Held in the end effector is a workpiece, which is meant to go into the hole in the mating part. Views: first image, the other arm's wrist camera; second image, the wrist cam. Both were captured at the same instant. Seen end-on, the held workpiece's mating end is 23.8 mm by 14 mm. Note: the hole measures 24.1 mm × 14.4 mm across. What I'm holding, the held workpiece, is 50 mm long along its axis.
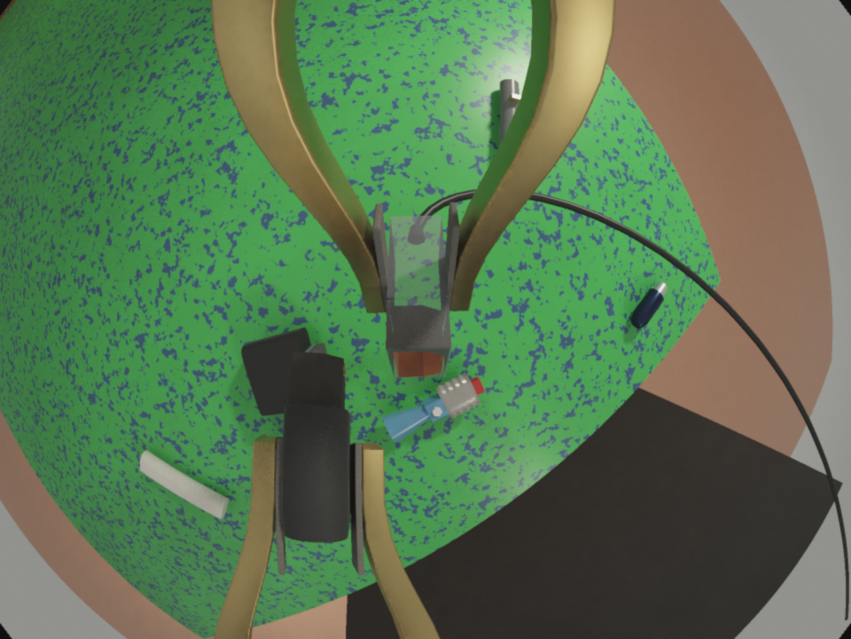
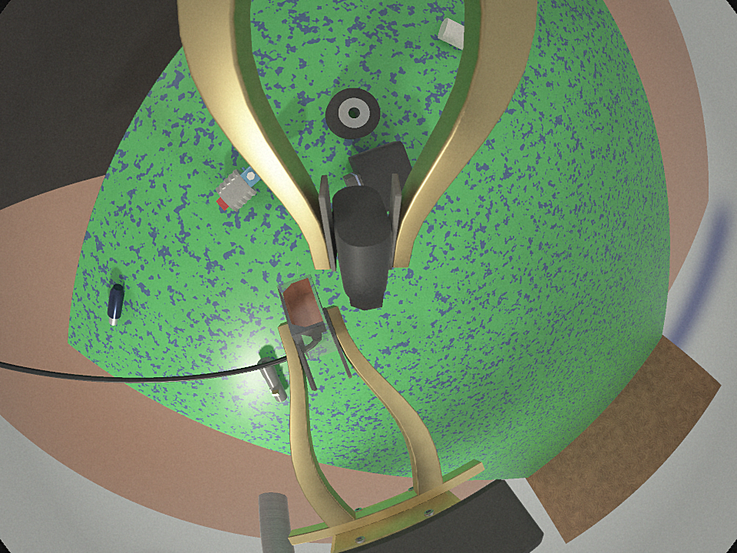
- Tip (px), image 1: (322, 364)
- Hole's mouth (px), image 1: (419, 365)
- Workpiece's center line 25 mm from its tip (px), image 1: (318, 446)
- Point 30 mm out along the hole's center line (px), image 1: (421, 463)
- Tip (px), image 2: (362, 288)
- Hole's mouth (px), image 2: (301, 303)
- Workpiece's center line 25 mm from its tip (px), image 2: (361, 257)
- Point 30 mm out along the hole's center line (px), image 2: (286, 270)
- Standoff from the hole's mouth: 0.6 mm
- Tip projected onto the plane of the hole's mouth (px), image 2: (362, 288)
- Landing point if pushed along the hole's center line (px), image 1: (322, 363)
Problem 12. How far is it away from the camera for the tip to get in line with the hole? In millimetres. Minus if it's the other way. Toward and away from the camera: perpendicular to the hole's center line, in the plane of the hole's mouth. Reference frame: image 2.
-0.7
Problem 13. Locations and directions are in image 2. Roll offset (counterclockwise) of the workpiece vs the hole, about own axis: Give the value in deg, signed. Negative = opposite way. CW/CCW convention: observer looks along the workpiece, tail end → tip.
-10
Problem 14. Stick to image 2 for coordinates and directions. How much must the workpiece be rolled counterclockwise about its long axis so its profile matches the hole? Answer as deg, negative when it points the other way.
+10
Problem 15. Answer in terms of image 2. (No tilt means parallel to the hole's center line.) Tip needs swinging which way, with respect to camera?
Away from the camera.
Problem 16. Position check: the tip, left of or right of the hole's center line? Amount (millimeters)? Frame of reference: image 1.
29.9 mm left
